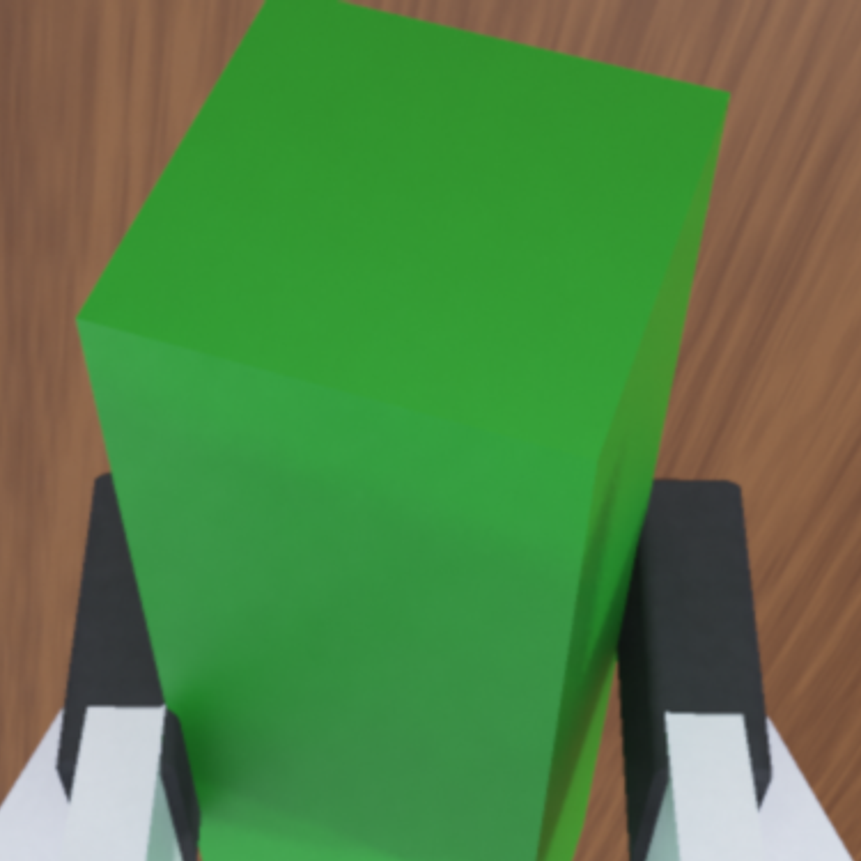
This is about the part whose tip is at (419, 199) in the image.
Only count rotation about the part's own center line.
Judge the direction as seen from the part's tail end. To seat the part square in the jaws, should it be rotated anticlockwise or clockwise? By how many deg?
18.4° clockwise
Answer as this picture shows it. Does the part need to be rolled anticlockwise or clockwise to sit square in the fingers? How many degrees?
18.4° anticlockwise
